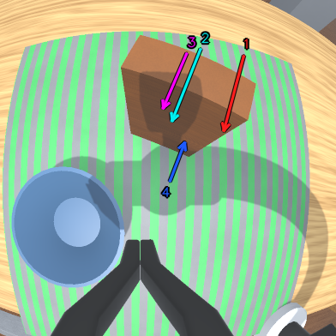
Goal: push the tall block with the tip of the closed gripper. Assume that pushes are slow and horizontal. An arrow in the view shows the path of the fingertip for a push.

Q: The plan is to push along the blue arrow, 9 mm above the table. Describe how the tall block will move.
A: It slides, and turns counterclockwise by about 25° (seen from above).
